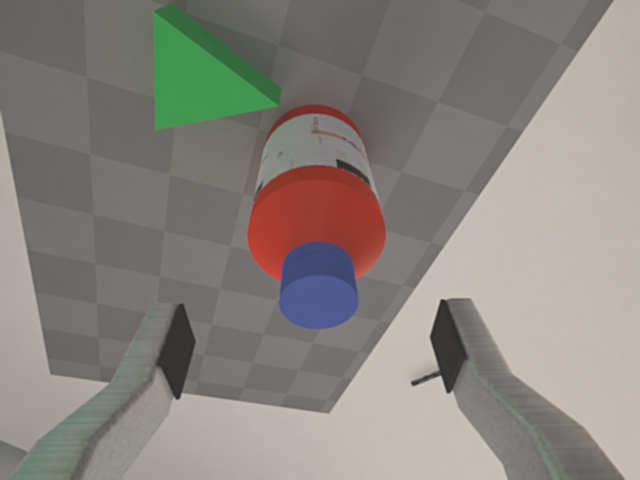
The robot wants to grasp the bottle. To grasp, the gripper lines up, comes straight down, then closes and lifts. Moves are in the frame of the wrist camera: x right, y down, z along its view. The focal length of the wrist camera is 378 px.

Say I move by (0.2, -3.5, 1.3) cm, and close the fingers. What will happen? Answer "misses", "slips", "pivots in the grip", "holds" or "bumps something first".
slips
